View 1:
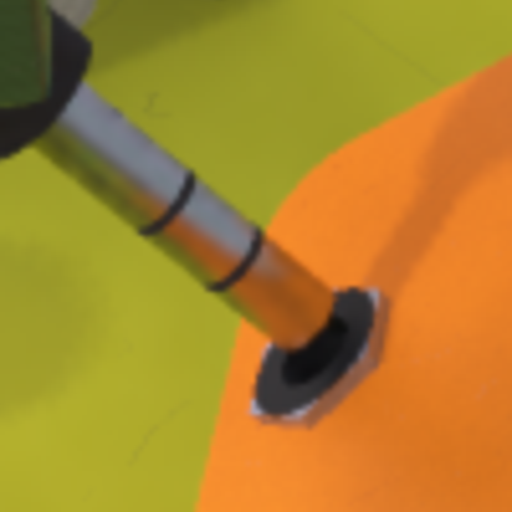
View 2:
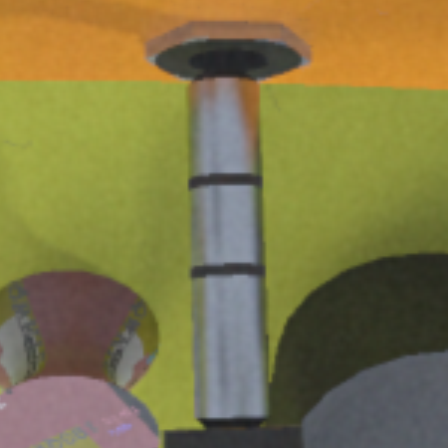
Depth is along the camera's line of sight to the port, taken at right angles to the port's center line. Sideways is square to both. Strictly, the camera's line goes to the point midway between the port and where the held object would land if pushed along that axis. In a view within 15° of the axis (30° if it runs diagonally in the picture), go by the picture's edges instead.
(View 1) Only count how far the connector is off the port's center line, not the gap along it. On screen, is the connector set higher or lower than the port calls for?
higher

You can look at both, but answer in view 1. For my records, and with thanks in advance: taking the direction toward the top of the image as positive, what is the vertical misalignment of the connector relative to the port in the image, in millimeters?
+1.6 mm

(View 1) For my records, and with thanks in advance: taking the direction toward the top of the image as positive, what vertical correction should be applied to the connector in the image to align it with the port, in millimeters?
-1.6 mm

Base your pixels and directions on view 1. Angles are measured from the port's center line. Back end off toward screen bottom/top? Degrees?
Toward screen bottom, 2.7°
